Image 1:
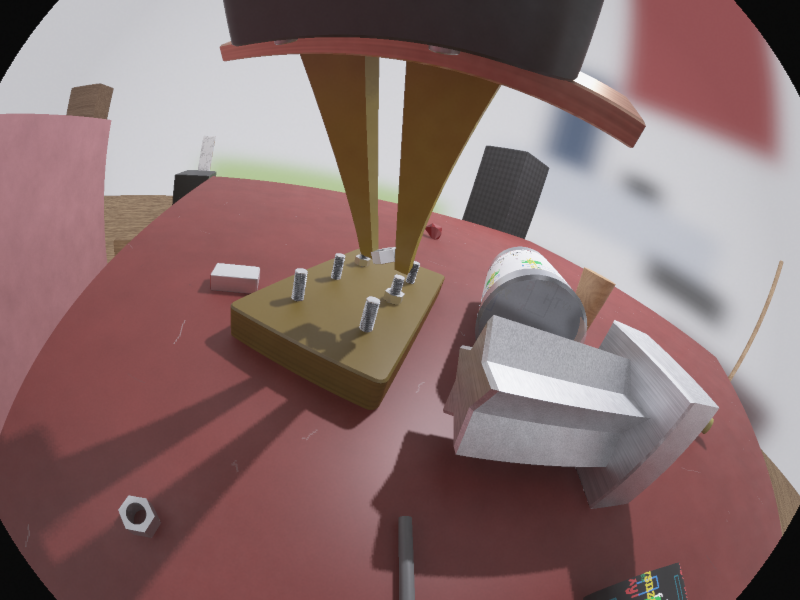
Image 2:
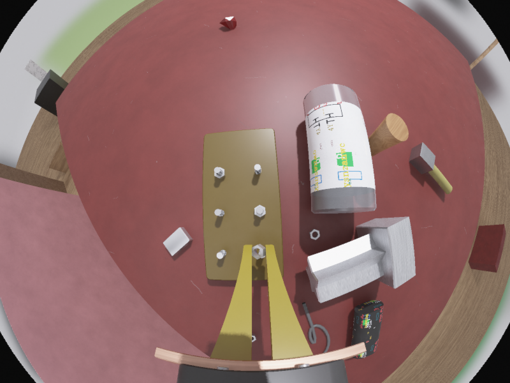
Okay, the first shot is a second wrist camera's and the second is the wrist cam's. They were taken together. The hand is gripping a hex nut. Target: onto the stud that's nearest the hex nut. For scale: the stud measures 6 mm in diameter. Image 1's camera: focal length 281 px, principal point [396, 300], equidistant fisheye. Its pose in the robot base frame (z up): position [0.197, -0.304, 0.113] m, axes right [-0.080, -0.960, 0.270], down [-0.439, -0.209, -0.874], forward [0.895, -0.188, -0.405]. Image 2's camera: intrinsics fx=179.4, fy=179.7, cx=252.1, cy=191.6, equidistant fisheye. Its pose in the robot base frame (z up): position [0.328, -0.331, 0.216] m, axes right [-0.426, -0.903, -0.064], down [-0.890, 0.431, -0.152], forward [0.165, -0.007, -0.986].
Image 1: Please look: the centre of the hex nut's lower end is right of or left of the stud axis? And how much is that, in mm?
1.0 mm right

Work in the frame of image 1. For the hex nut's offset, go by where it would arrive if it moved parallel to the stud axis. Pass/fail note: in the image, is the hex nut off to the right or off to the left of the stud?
Off to the right

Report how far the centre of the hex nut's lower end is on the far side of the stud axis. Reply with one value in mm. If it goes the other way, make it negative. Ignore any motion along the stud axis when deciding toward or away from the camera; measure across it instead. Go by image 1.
6.1

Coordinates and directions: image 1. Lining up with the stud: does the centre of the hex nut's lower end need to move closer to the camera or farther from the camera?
closer

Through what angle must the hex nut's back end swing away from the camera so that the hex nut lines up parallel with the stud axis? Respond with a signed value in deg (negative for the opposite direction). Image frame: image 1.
-7

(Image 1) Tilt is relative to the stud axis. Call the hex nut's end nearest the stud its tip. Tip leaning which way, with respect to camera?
Toward the camera.

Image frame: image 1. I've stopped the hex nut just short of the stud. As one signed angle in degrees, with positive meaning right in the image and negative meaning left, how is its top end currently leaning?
-25°

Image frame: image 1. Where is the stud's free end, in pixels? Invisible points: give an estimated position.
[373, 299]

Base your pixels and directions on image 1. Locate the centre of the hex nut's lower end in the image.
[386, 261]

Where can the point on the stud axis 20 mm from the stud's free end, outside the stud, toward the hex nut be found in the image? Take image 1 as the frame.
[386, 254]

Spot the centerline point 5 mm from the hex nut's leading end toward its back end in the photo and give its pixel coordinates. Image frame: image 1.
[384, 249]

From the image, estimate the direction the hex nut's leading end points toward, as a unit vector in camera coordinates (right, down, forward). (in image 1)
[0.16, 0.94, 0.30]

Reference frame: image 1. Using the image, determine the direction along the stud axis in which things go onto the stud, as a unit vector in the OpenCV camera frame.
[-0.27, 0.87, 0.41]

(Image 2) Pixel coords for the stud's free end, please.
[261, 254]

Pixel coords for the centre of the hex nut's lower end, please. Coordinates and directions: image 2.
[260, 250]

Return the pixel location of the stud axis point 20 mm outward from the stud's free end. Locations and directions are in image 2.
[261, 260]

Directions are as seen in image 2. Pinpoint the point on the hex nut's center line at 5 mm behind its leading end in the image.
[257, 252]

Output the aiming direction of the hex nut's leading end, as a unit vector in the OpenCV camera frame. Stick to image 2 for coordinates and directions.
[0.50, 0.10, 0.86]

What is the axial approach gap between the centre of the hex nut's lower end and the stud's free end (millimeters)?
15.2

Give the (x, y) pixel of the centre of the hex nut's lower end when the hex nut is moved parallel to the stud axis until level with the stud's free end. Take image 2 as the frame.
[260, 247]

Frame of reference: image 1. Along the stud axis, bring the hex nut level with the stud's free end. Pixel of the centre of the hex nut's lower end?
[377, 294]

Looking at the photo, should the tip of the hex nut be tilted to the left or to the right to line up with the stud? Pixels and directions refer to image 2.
To the left.

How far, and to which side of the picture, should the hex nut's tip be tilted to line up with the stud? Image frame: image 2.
26° to the left

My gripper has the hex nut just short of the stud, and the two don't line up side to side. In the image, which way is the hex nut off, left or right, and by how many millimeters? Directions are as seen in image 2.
Left, 1.0 mm

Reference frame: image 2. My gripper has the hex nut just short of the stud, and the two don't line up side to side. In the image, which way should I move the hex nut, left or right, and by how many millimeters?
Right, 1.0 mm
